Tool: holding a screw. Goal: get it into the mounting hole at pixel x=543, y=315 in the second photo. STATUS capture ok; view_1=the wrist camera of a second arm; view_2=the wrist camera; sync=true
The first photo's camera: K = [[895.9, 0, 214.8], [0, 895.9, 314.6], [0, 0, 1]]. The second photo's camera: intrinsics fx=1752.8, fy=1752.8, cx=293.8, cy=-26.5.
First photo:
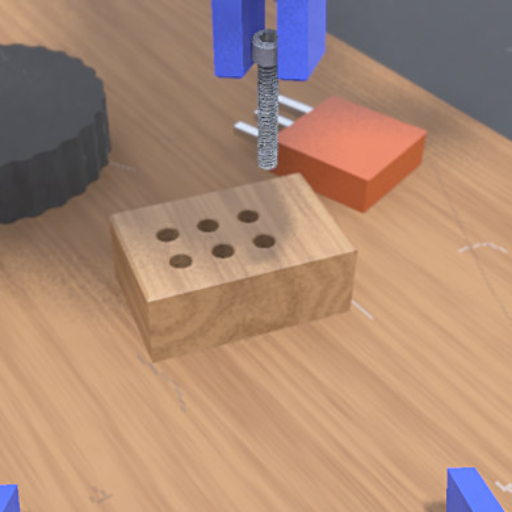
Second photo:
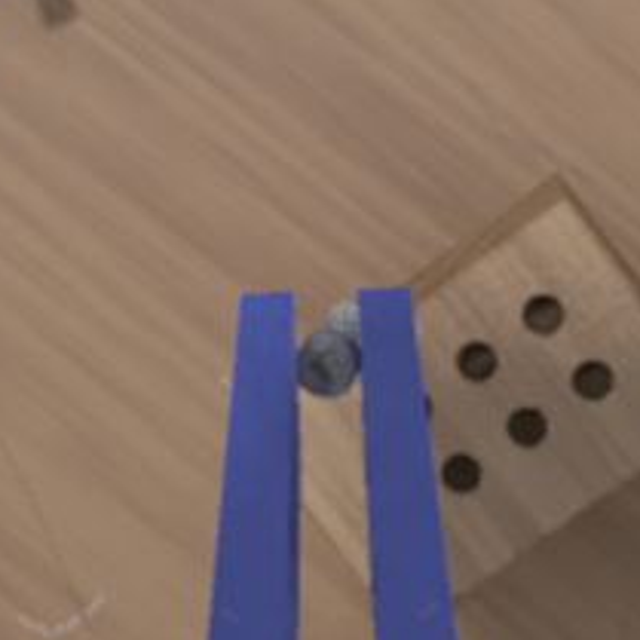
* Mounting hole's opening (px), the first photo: [180, 260]
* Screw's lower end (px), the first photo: [267, 163]
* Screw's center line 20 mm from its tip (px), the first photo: [268, 45]
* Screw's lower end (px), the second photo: [348, 319]
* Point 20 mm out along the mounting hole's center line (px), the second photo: [552, 373]
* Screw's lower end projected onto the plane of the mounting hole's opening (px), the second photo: [368, 245]
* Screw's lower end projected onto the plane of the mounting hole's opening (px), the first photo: [263, 302]
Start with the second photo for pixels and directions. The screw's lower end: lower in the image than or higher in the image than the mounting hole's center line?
Higher
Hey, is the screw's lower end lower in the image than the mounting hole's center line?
No
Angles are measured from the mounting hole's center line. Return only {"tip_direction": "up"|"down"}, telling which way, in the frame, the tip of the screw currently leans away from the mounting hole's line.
{"tip_direction": "down"}
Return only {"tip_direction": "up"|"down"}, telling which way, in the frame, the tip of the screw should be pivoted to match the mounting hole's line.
{"tip_direction": "up"}
